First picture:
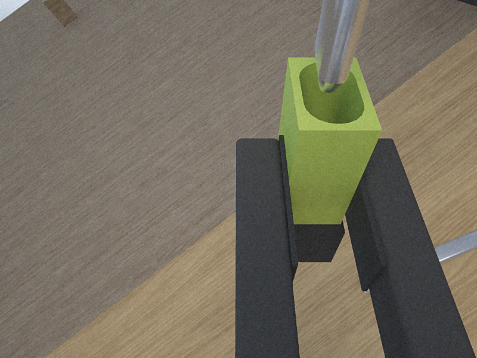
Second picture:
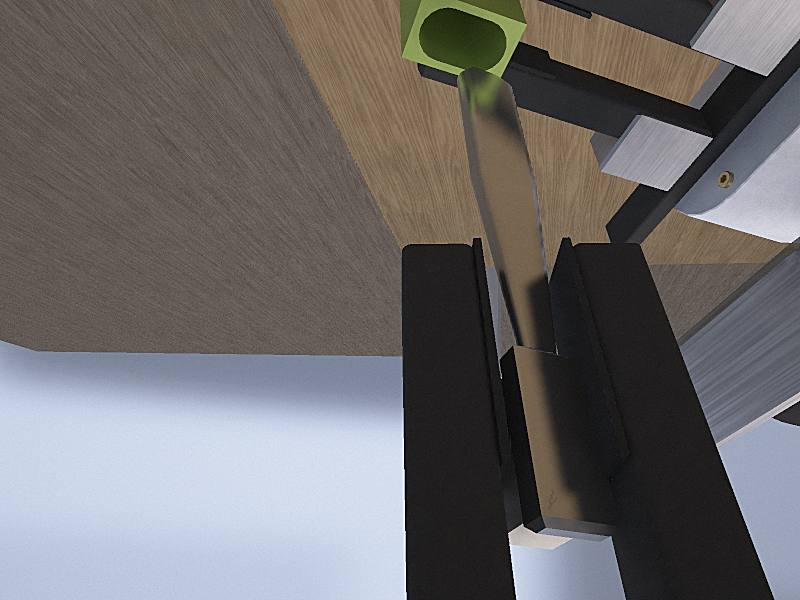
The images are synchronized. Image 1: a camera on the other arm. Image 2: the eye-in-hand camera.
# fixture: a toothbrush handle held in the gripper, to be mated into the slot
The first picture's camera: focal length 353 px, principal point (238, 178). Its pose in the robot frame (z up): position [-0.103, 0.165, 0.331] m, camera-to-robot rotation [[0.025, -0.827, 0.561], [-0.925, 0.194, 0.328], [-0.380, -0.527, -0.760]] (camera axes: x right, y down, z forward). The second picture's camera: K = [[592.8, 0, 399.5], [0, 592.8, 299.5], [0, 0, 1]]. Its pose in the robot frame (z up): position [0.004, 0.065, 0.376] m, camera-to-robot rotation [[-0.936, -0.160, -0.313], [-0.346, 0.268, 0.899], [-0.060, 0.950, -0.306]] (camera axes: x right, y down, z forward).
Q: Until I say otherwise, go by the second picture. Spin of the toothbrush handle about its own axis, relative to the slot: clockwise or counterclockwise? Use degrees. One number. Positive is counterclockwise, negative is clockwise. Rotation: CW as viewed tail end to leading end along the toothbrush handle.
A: -3
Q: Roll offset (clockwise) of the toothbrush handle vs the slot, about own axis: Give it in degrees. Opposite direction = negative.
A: +3
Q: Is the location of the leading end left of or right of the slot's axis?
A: right
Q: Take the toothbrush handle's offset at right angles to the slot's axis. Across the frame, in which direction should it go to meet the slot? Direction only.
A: left
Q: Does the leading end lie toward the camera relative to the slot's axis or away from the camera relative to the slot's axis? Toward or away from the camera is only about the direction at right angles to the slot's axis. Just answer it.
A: away
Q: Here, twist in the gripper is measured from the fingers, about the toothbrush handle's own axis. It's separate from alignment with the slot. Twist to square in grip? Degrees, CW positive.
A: -21°
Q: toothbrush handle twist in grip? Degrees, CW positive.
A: +21°
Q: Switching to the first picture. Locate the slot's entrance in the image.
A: (330, 90)
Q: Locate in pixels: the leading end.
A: (326, 79)
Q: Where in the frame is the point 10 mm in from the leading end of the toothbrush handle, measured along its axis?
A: (337, 30)
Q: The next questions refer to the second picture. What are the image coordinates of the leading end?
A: (483, 76)
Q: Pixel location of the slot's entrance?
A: (463, 41)
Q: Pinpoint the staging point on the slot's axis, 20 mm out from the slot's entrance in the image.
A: (470, 87)
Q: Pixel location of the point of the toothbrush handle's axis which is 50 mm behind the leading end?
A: (512, 224)
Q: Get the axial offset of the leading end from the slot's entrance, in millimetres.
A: 7.1 mm
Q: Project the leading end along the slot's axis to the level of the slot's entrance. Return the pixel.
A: (480, 61)
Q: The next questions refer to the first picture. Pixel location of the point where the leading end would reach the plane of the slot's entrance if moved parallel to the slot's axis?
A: (319, 108)
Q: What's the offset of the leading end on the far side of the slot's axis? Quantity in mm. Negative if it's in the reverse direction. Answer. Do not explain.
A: -6.5
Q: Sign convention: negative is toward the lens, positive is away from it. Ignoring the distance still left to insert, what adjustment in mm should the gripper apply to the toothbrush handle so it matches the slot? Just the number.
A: 6.5
